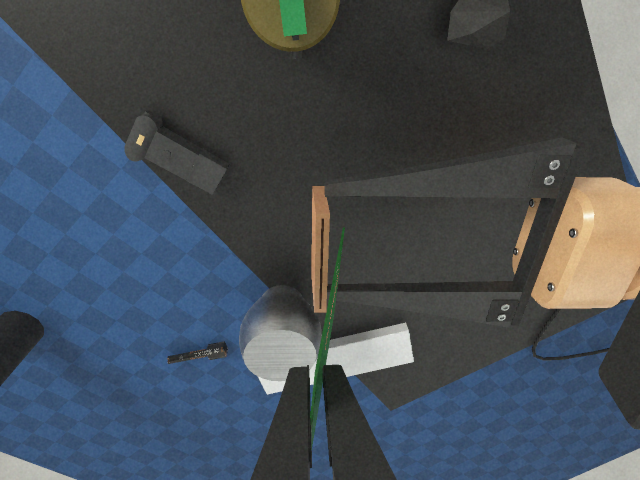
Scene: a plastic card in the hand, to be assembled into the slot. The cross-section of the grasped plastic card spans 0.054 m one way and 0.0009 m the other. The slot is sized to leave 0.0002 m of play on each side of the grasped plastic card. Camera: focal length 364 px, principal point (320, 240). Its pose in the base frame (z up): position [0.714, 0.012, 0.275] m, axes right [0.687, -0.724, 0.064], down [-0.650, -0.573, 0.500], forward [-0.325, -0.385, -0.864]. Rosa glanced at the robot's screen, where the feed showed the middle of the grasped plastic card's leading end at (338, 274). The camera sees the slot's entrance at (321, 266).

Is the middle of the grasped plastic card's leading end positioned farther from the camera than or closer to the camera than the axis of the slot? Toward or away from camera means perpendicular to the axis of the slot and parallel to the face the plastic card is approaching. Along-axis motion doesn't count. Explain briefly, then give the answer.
Tip at (338, 274), slot at (321, 266)
Gap along the axis ≈ 3.0 mm
Pushed straight in, it lands at (337, 271)
Its miss has a component of 6.9 px farther from the camera
Scale that way ≈ 1.63 px/mm
Offset = 6.9 / 1.63 = 4.2 mm
Final answer: Farther

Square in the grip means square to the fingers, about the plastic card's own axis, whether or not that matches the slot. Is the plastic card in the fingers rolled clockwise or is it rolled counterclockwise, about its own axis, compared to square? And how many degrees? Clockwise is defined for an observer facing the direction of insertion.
6° clockwise

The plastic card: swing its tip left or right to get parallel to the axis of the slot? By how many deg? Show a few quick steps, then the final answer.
Tip at (338, 274)
50 mm back along its center line: (325, 347)
If it were straight, that would be at (352, 349)
The difference has a component of 26.2 px left
At about 2.6 px/mm, that's 26.2 / 2.6 = 10.1 mm
Its back end leans asin(10.1 / 50) = 12° that way, so its tip points right
Final answer: 12° left

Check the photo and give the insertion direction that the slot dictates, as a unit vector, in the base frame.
[-0.01, -0.01, -1.00]

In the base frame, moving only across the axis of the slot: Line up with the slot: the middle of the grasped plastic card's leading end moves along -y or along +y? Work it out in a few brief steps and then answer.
Move right ≈ -7.7 mm, along [0.78, -0.62, 0.00]
Move farther from the camera ≈ -4.2 mm, along [-0.62, -0.78, 0.01]
y: -7.7 × -0.62 + -4.2 × -0.78 = 8.0 mm
Final answer: +y

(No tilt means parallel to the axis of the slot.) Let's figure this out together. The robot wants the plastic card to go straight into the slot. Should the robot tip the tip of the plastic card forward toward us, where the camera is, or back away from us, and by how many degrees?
Forward toward us, 2 degrees.

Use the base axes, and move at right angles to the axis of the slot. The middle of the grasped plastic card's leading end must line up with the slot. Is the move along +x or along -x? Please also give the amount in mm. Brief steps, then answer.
Move right ≈ -7.7 mm, along [0.78, -0.62, 0.00]
Move farther from the camera ≈ -4.2 mm, along [-0.62, -0.78, 0.01]
x: -7.7 × 0.78 + -4.2 × -0.62 = -3.4 mm
Final answer: 3.4 mm -x

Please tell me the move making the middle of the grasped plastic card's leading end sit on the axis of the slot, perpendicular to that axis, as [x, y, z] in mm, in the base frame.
[-3.4, 8.1, 0.0]

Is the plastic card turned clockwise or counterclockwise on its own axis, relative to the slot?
Clockwise
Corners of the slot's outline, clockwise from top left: (321, 220), (324, 220), (321, 307), (319, 307)
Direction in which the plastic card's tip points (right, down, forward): [0.14, -0.48, 0.87]
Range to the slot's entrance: 18.5 cm
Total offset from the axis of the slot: 8.8 mm
